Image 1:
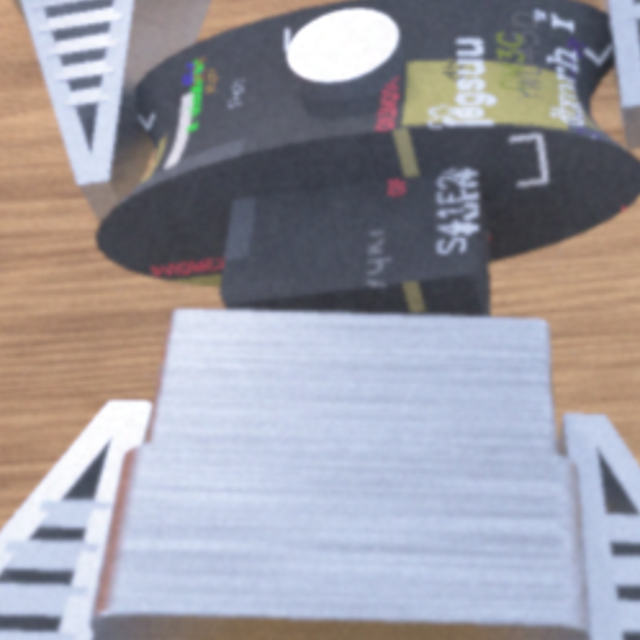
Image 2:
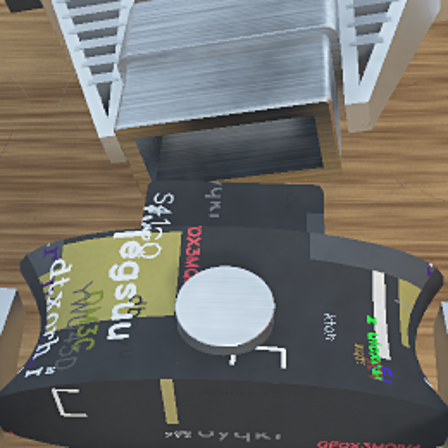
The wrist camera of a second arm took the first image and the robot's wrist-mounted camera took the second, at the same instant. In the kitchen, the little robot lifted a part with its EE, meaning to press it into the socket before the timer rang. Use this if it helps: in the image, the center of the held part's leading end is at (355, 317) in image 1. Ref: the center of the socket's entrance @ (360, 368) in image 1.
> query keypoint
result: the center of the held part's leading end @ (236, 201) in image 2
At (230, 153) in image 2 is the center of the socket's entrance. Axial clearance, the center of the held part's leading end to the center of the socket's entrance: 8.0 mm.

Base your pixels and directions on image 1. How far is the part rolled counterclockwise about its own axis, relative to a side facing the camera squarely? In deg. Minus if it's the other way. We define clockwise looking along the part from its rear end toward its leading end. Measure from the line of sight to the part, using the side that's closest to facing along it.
-15.4
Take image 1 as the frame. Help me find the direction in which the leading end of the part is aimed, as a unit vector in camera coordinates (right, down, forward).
[-0.02, 0.79, -0.61]
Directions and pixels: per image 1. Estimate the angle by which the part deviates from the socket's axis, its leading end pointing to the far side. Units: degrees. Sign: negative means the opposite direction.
-0.4
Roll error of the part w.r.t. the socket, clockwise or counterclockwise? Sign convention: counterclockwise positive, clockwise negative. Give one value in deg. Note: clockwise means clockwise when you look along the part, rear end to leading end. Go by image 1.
-12.0
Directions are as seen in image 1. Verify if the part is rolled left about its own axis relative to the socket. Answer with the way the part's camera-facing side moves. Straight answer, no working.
Yes
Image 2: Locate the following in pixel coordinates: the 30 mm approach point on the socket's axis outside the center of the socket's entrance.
(218, 314)
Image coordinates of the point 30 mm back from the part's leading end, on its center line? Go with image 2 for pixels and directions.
(225, 376)
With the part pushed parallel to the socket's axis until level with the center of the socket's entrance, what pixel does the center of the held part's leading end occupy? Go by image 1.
(351, 383)
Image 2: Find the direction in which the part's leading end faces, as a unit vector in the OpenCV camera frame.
[0.03, -0.80, 0.60]
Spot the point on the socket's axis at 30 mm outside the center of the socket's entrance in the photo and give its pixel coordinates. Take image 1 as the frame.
(373, 146)
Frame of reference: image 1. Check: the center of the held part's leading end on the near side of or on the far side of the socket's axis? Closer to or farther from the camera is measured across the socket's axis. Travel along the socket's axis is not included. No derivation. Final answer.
Far side
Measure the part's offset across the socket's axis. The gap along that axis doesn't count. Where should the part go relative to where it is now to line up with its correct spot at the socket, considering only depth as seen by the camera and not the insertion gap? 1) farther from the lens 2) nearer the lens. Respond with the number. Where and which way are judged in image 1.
2
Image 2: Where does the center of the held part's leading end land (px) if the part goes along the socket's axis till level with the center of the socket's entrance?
(238, 163)
